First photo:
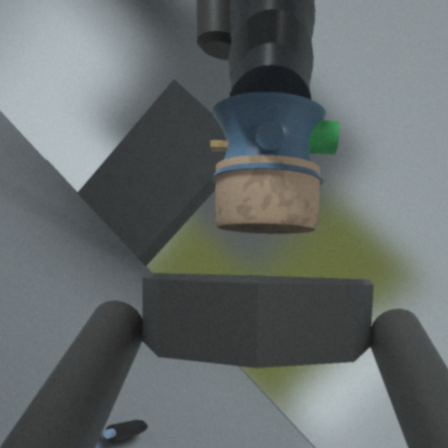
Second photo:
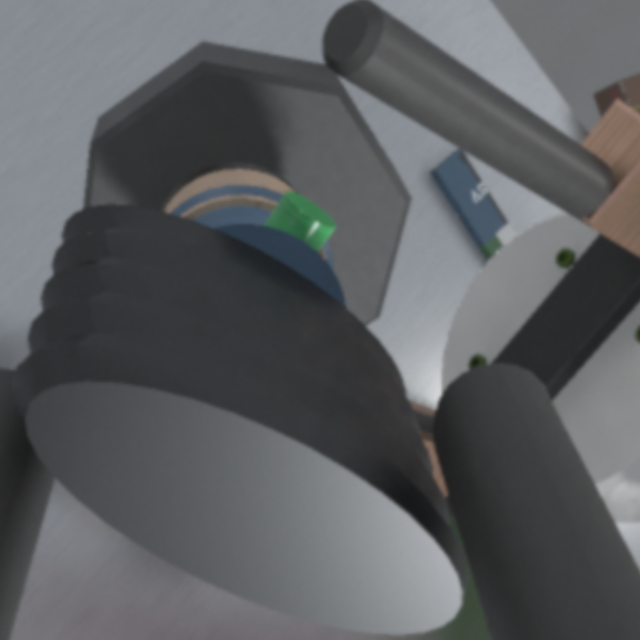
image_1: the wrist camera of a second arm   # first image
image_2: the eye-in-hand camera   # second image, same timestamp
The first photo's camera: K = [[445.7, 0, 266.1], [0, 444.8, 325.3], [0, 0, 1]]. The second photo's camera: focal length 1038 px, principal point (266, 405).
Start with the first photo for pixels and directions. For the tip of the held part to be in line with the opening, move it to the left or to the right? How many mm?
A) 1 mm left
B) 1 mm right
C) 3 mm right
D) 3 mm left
D
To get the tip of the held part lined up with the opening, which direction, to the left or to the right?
Left
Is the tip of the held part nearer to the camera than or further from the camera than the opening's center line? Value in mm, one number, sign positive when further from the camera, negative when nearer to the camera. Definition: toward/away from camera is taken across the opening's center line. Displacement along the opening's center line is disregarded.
2
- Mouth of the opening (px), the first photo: (254, 275)
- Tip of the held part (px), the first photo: (266, 229)
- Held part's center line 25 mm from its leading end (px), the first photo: (269, 125)
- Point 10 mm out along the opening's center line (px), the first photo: (255, 235)
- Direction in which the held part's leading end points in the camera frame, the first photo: [-0.03, 0.99, 0.11]
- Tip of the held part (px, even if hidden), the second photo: (237, 247)
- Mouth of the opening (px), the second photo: (234, 239)
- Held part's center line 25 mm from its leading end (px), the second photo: (242, 315)
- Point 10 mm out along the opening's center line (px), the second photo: (236, 262)
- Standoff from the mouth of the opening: 12 mm
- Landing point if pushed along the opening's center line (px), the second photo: (234, 221)
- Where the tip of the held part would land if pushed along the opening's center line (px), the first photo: (265, 276)
